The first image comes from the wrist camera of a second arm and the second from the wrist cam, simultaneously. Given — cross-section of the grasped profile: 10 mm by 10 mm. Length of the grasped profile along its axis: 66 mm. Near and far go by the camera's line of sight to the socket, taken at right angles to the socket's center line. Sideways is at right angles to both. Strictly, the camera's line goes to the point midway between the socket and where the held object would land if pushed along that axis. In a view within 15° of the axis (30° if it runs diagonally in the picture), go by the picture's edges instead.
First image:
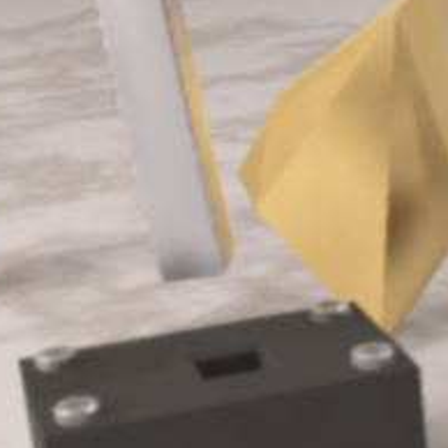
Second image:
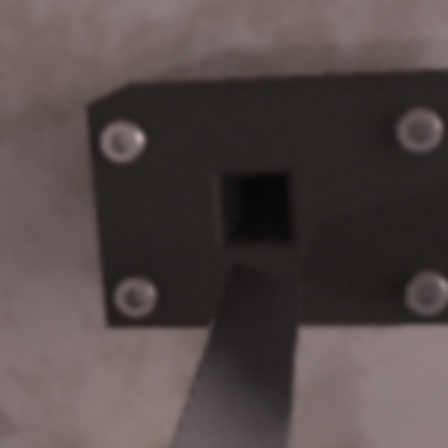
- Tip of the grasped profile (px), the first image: x=198, y=266
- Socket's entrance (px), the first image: x=232, y=360
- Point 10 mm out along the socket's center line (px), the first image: x=224, y=297
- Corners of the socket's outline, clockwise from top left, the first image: x=191, y=356, x=258, y=344, x=274, y=365, x=205, y=378
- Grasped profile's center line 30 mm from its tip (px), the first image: x=155, y=77
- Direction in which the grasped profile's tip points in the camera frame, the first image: [0.14, 0.88, 0.45]
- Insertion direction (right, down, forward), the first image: [0.07, 0.93, 0.36]
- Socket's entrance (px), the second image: x=254, y=209
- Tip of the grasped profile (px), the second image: x=256, y=306
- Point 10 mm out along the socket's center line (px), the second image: x=242, y=229
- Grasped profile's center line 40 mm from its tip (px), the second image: x=231, y=424
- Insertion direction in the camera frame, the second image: [0.14, -0.15, 0.98]
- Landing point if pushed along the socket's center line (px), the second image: x=269, y=277
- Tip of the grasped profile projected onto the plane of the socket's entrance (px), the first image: x=208, y=342
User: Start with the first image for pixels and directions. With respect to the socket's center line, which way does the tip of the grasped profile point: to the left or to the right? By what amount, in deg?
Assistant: Right, 5°
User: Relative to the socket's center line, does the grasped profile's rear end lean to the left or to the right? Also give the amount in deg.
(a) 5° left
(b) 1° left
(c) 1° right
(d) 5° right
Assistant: a
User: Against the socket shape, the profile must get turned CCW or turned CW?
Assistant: CCW
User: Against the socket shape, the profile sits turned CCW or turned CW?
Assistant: CW
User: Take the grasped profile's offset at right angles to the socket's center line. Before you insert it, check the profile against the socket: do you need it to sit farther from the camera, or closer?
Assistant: Closer
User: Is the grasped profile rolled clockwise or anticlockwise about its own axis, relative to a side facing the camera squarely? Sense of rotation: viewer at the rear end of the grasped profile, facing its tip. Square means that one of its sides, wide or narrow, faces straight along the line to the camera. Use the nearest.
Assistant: Clockwise
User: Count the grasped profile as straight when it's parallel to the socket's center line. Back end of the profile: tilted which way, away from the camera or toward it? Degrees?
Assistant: Toward the camera, 5°
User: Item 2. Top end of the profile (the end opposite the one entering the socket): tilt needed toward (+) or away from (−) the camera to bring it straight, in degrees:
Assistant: -5°
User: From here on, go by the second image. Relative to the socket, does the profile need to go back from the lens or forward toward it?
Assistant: Forward toward the lens, 8 mm.
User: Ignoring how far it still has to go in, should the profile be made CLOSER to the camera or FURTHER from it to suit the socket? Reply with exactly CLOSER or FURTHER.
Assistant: CLOSER
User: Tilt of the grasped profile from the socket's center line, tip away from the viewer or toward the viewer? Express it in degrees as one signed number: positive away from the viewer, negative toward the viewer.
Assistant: +6
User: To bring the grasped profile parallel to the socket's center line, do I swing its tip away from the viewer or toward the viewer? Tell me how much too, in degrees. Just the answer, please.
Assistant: Toward, 6°
